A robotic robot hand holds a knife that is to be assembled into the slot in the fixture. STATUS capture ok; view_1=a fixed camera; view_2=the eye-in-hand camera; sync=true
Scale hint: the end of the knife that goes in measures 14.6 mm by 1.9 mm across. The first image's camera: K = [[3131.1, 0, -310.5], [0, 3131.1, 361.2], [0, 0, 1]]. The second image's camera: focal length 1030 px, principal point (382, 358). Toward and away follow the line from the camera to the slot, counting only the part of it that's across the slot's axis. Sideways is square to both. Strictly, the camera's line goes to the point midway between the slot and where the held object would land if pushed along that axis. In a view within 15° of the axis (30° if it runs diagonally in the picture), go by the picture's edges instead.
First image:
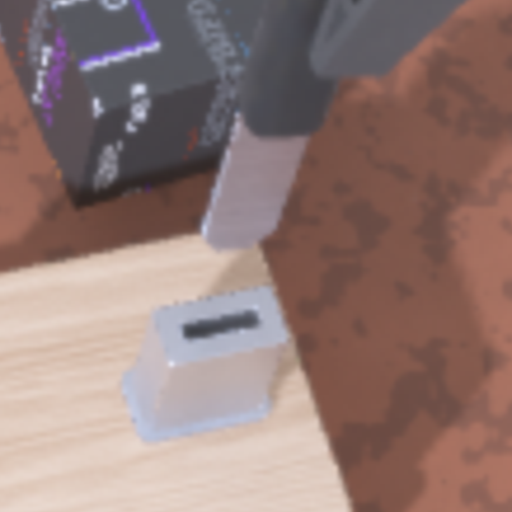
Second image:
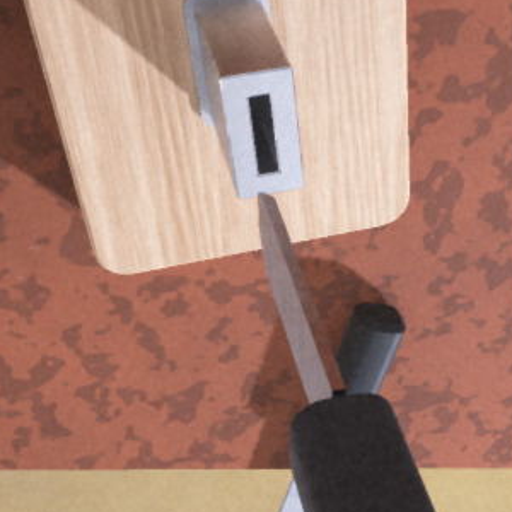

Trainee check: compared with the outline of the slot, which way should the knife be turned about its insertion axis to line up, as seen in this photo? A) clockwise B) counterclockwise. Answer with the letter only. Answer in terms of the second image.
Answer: B
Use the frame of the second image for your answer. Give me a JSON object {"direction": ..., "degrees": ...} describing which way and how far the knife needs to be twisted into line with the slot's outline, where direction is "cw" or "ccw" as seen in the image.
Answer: {"direction": "ccw", "degrees": 5}
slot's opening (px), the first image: (220, 324)
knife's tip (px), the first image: (231, 248)
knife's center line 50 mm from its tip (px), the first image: (274, 123)
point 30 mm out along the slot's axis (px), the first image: (244, 256)
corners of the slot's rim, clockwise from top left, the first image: (179, 323), (256, 307), (262, 324), (185, 340)
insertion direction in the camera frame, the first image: [-0.01, 0.44, 0.90]
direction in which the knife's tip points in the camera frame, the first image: [-0.01, 0.44, 0.90]
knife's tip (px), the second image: (261, 209)
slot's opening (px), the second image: (264, 136)
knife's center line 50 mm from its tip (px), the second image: (329, 404)
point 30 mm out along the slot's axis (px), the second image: (298, 223)
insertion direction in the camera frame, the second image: [-0.27, -0.64, 0.71]
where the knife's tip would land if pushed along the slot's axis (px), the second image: (237, 141)
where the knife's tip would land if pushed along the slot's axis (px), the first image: (213, 302)
